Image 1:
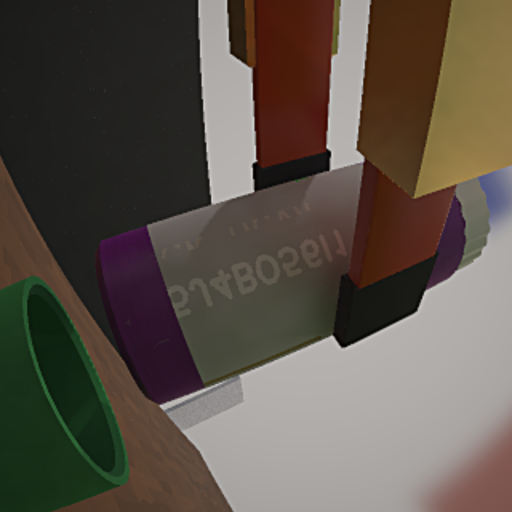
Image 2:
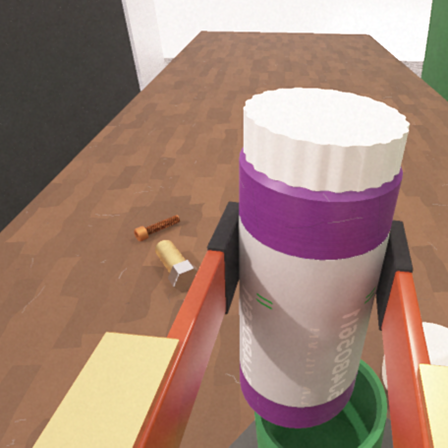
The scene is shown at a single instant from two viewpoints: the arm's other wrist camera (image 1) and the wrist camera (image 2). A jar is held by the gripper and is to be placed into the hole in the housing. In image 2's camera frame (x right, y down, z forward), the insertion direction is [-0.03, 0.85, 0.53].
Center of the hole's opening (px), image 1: (77, 380)
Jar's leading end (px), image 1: (123, 325)
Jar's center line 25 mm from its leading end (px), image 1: (208, 295)
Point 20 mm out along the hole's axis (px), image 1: (145, 351)
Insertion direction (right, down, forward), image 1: [-0.84, 0.36, -0.40]
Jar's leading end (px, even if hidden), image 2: (297, 375)
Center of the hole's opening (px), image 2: (321, 399)
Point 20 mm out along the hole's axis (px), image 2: (322, 369)
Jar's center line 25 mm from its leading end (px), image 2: (302, 333)
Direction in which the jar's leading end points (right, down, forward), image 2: [-0.12, 0.84, 0.53]
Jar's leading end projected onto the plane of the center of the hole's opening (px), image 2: (298, 400)
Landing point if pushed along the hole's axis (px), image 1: (69, 348)
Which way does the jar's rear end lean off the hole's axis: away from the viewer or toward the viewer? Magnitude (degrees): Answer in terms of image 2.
0.3 degrees toward
